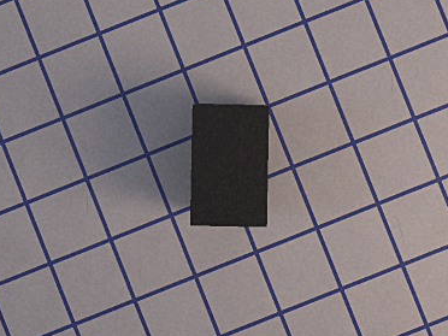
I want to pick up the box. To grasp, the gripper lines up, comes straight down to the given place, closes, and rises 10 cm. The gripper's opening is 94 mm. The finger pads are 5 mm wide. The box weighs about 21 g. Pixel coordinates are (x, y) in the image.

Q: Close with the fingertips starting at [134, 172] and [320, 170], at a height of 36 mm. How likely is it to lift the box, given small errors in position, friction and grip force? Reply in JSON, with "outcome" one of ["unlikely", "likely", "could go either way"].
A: {"outcome": "could go either way"}
